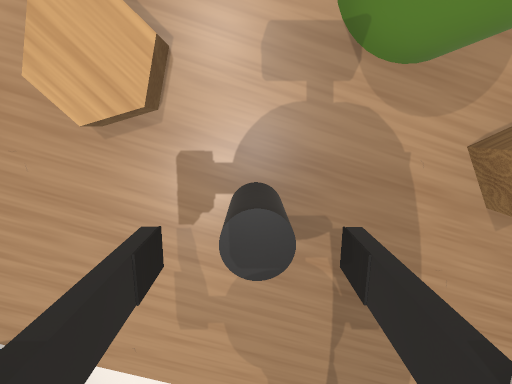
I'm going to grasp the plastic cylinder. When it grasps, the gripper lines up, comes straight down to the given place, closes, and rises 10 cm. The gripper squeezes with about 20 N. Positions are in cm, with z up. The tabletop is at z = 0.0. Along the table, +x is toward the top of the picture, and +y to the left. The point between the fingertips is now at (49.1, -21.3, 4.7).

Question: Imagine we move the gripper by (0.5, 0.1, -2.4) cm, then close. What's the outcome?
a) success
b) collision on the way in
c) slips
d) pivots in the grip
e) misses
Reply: a
